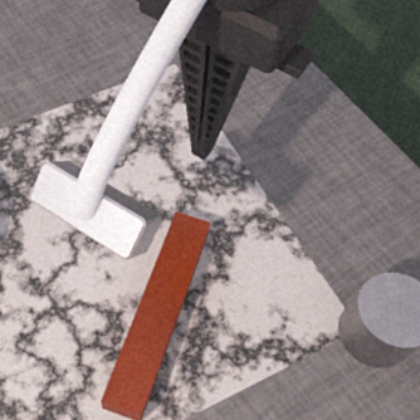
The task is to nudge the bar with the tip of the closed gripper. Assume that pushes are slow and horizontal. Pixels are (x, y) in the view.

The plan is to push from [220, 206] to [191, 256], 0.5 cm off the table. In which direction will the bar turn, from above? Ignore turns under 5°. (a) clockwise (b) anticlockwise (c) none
c
